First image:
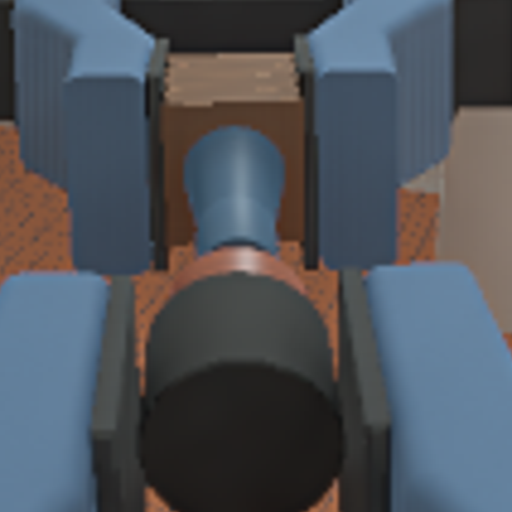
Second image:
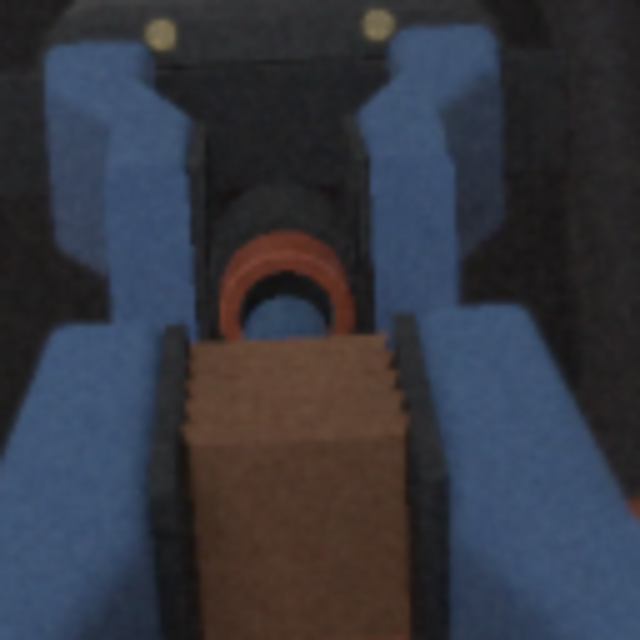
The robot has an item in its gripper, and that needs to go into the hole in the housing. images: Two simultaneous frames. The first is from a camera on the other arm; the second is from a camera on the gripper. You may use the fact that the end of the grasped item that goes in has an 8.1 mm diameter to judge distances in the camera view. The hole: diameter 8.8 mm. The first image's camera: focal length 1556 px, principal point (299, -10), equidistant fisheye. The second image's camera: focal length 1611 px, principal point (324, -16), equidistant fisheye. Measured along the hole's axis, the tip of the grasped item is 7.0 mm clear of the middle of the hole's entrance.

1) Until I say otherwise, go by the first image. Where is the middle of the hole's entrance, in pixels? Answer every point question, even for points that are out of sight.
(237, 311)

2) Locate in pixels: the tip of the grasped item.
(238, 275)

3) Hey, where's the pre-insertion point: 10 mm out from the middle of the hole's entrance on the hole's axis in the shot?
(235, 264)

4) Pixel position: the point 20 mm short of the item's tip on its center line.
(234, 194)

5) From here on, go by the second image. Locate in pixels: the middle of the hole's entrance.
(286, 316)

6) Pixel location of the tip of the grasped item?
(285, 336)

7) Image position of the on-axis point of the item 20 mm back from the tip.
(291, 412)

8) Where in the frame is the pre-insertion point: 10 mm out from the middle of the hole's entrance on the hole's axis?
(288, 349)

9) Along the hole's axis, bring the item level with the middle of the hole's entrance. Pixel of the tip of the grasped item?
(284, 314)

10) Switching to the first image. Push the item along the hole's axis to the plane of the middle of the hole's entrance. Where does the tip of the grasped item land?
(239, 308)
